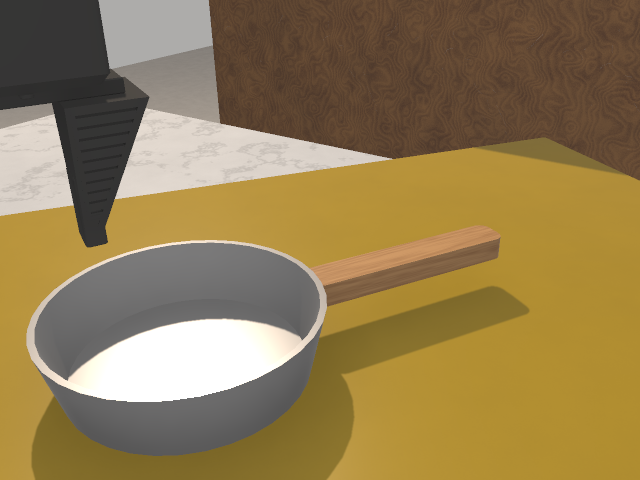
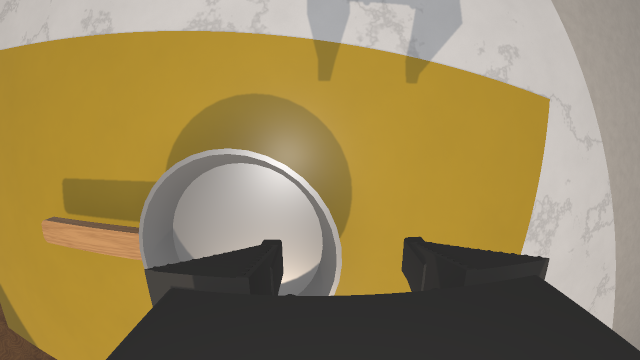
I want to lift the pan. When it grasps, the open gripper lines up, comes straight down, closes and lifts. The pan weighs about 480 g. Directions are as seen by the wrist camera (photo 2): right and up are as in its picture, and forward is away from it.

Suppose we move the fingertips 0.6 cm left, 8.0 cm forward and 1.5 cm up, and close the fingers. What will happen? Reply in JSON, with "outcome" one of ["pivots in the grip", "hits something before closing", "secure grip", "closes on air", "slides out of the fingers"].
{"outcome": "pivots in the grip"}

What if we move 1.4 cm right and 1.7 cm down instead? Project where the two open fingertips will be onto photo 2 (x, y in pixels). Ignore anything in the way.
(313, 293) and (427, 288)
